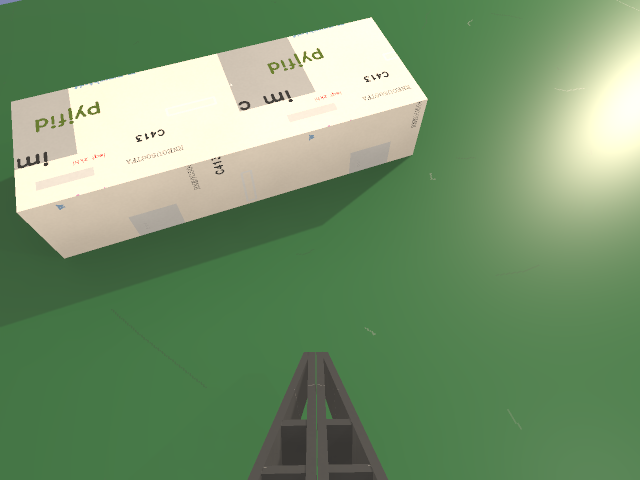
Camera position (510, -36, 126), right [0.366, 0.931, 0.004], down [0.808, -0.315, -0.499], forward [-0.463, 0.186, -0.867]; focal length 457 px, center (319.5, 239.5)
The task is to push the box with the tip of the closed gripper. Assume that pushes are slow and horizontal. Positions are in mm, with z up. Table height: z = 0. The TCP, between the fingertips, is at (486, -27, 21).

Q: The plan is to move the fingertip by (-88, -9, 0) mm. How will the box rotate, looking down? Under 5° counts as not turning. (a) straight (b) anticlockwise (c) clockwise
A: c

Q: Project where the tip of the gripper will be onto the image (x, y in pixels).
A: (187, 117)

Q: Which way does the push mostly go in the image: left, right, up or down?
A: up
